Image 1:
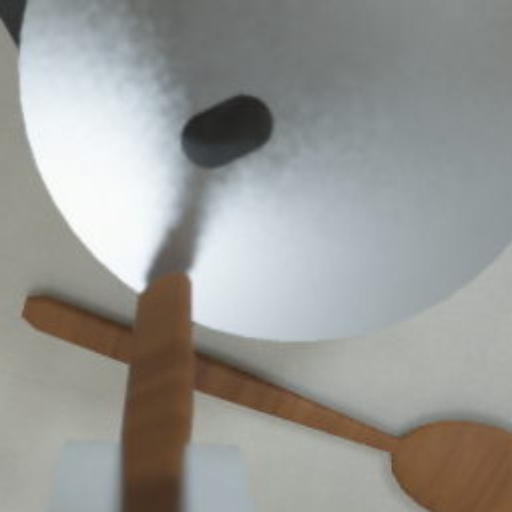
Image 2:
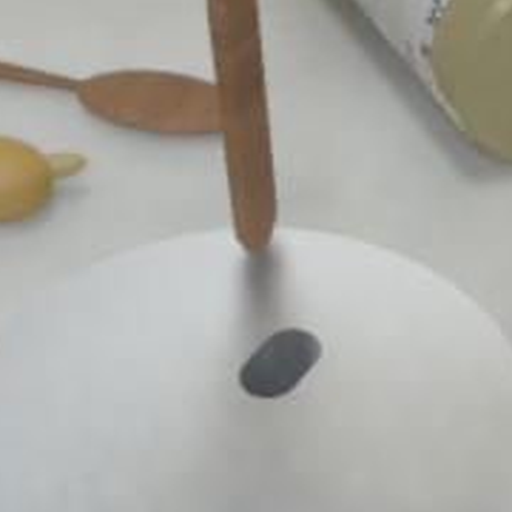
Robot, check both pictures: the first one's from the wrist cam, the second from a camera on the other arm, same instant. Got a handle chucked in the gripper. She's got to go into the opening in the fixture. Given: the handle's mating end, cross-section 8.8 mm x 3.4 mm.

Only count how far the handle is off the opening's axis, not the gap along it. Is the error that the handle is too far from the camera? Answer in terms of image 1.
Yes
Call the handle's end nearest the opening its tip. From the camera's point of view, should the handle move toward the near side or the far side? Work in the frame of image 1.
Toward the near side.
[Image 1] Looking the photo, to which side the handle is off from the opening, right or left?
Left
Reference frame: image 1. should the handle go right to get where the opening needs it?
yes
